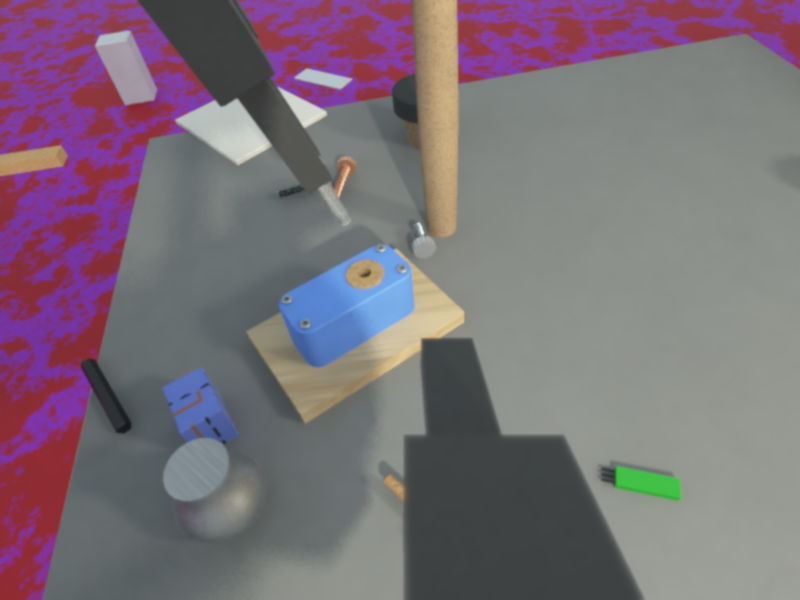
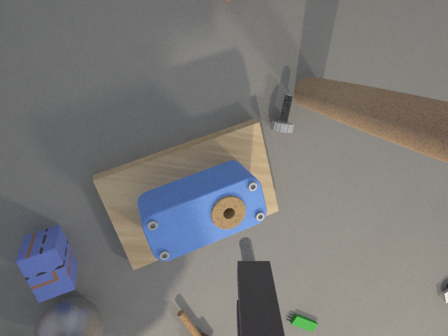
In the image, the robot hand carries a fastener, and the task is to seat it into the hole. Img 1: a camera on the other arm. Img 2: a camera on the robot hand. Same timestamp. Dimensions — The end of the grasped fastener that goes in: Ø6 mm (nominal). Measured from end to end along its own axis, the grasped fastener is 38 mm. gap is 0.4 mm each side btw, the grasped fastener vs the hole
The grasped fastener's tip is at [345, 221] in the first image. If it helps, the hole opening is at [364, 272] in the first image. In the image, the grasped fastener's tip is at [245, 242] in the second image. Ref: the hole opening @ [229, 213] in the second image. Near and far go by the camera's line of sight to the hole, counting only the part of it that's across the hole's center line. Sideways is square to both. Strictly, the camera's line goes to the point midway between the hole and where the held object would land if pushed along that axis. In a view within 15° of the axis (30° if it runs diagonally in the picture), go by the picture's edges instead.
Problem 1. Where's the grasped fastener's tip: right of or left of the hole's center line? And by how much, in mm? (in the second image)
1.6 mm left

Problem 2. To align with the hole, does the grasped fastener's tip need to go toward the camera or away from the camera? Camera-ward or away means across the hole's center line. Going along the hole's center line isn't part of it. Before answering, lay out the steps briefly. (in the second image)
The second image: tip at [245, 242], hole at [229, 213]
The first image: tip at [345, 221], hole at [364, 272]
Let g be the gap along the axis, d the offset away from the second image's camera, and s the offset to the right in the second image
s ≈ -1.6 mm
In the second image it looks 14.9 mm out along the axis: 0.55 g + 0.84 d + 0.01 s = 14.9
In the first image it looks 25.4 mm out along the axis: 0.7 g - 0.54 d + 0.47 s = 25.4
Solving: g = 33.9 mm, d = -4.5 mm
Final answer: away
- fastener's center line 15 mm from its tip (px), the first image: [331, 199]
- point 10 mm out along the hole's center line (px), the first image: [361, 259]
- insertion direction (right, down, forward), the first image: [0.08, 0.65, 0.76]
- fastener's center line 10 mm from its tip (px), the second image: [247, 254]
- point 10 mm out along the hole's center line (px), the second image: [235, 222]
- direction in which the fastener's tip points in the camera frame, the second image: [-0.04, -0.35, 0.94]
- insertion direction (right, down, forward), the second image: [-0.31, -0.34, 0.89]
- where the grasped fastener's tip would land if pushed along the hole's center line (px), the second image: [222, 209]
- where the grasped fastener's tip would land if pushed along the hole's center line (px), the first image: [356, 271]

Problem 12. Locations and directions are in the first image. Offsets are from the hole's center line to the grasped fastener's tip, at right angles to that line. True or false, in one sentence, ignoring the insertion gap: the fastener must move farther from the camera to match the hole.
False, it must not move farther from the camera.
